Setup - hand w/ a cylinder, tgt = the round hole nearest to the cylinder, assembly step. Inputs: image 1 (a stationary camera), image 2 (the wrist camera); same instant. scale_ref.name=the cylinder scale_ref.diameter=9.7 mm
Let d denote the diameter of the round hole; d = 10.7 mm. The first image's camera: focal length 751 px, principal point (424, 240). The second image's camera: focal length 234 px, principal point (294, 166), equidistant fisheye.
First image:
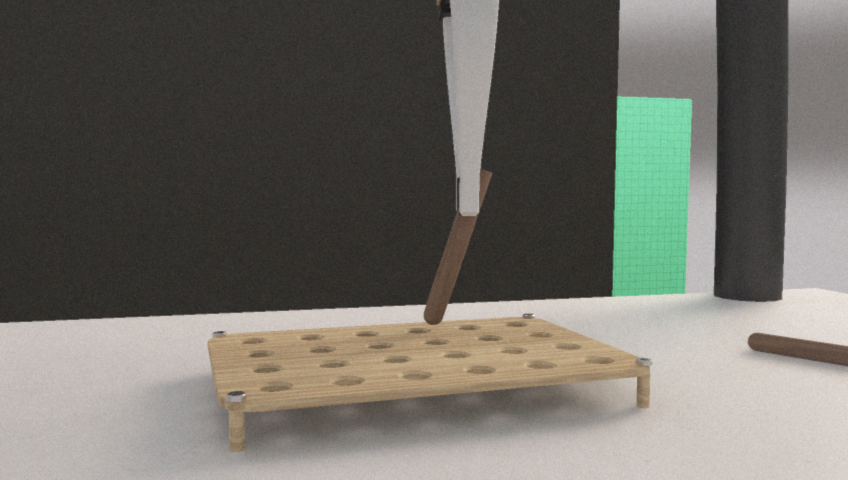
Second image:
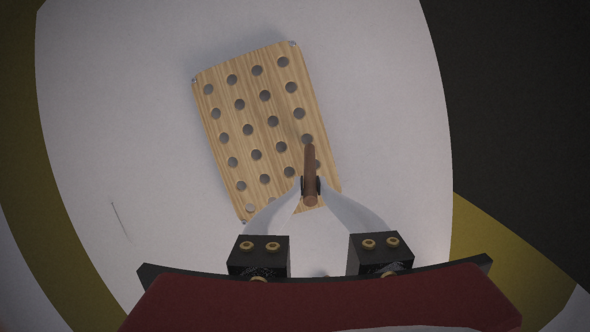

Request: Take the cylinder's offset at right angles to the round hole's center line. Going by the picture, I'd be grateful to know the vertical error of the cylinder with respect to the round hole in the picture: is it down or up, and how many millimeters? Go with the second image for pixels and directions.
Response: Down, 5.9 mm
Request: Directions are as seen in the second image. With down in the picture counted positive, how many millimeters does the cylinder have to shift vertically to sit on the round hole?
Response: -5.9 mm
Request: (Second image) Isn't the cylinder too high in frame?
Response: No
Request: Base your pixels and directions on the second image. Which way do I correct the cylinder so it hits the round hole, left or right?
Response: left
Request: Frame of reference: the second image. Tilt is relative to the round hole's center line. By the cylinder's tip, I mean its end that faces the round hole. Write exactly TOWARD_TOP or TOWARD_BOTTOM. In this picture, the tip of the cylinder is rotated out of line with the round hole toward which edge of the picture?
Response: TOWARD_TOP
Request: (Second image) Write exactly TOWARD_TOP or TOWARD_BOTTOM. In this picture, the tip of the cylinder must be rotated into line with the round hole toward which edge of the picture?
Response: TOWARD_BOTTOM
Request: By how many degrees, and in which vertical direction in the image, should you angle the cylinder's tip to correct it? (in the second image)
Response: 18° down
